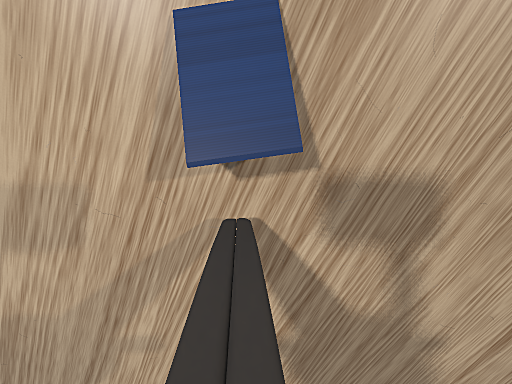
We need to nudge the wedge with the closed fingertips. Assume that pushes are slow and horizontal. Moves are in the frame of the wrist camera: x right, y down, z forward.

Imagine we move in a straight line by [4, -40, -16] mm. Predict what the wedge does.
It slides along with almost no turn.
